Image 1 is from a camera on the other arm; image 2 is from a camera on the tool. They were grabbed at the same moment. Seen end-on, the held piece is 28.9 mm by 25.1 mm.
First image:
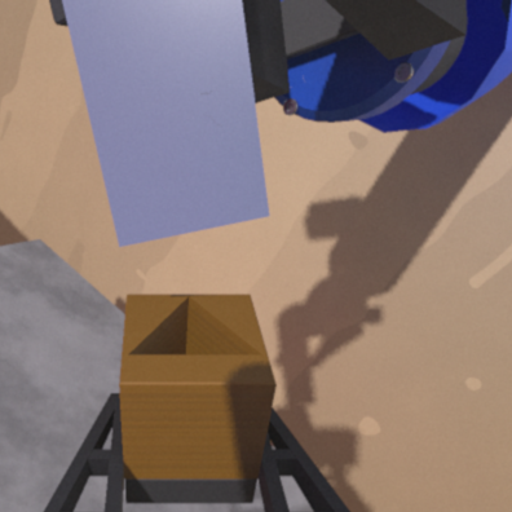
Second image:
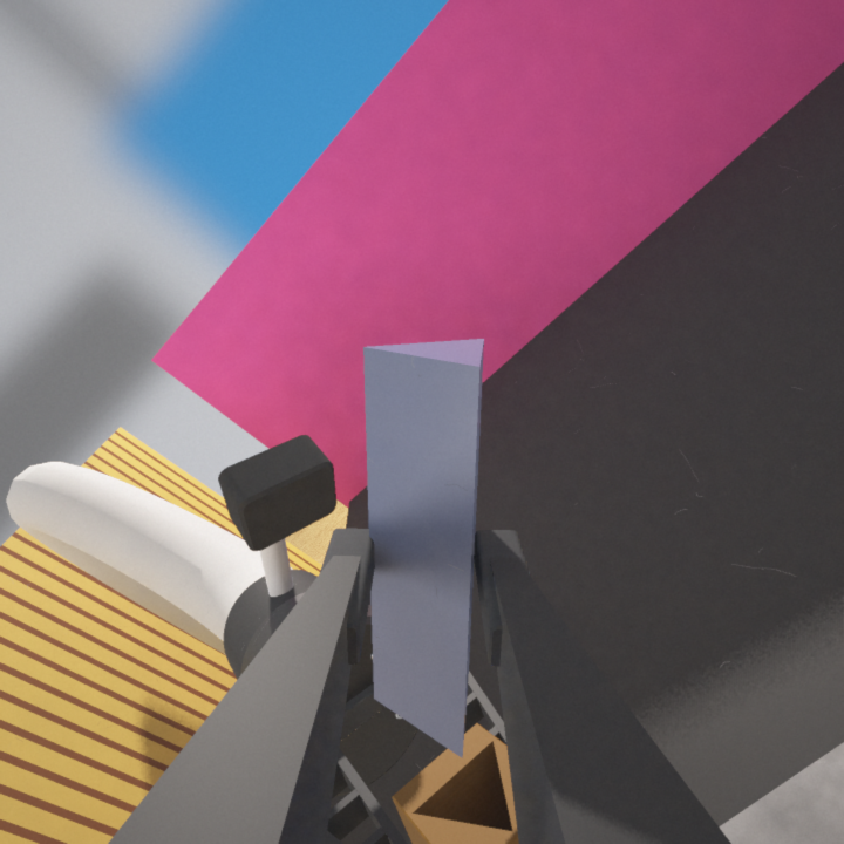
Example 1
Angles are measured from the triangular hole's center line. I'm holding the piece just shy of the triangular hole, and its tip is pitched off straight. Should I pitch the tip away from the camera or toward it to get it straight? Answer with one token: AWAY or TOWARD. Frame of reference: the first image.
AWAY

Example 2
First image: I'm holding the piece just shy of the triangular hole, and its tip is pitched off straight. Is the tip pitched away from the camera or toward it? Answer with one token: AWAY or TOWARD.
TOWARD

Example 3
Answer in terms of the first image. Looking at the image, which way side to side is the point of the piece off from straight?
Right

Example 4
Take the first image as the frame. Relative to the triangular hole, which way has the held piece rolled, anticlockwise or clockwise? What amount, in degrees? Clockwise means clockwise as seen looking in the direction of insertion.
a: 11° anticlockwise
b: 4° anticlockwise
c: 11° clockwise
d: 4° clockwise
c

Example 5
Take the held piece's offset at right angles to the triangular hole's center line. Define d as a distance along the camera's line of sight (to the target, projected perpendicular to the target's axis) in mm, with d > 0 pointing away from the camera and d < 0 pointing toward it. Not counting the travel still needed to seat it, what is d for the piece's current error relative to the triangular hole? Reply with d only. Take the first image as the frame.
-2.2

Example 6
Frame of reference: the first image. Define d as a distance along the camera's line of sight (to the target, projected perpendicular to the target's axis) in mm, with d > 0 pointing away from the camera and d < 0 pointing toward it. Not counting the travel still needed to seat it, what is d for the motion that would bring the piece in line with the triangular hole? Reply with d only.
2.2
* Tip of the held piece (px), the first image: [197, 227]
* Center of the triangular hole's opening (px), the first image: [192, 333]
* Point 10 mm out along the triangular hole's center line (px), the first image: [194, 296]
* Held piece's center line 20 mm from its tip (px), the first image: [178, 119]
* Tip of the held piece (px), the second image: [434, 705]
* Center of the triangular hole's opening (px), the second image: [472, 792]
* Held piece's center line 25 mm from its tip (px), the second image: [436, 630]
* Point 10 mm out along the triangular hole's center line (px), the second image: [459, 762]
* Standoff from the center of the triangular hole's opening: 26.9 mm
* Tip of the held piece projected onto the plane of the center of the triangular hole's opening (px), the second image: [468, 786]
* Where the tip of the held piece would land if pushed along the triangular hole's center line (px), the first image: [191, 338]
